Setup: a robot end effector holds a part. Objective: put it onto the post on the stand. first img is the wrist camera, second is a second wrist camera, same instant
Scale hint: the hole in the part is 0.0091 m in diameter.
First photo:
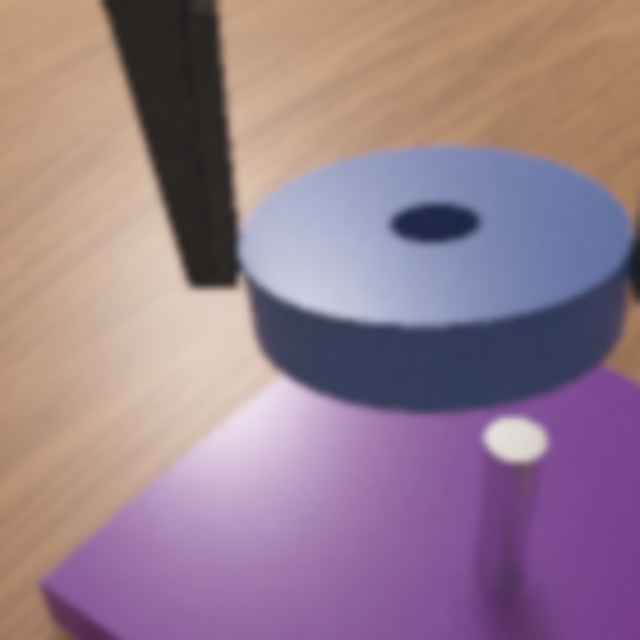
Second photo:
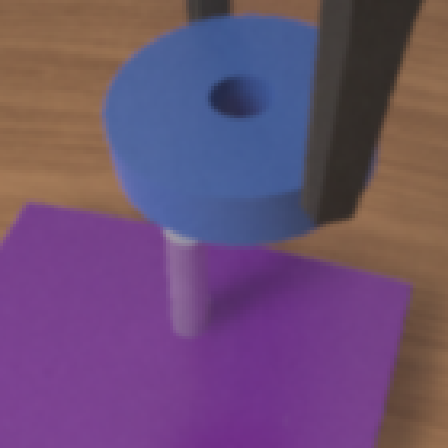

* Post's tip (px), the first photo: (516,439)
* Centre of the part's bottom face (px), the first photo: (439,307)
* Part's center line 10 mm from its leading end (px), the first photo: (434,223)
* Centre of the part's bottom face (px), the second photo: (246,145)
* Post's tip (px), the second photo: (186,229)
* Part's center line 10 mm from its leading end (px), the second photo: (242,96)
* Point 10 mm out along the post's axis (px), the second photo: (184,188)
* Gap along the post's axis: 25.7 mm
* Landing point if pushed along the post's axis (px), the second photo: (242,261)
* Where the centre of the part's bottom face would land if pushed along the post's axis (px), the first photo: (430,473)

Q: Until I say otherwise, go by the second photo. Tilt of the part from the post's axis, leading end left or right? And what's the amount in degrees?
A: Right, 5 degrees

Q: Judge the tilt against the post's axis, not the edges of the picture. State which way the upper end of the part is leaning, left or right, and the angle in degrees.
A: Left, 5 degrees

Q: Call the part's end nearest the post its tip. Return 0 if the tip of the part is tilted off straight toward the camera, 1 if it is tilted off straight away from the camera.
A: 1

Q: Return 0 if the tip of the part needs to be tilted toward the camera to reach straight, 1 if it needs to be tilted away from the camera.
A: 0

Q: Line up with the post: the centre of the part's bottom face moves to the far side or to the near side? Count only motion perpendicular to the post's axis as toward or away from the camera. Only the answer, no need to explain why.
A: Far side

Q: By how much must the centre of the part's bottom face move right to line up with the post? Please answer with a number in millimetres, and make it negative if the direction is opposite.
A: -9.6

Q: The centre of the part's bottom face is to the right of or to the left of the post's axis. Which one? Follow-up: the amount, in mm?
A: Right, 9.6 mm
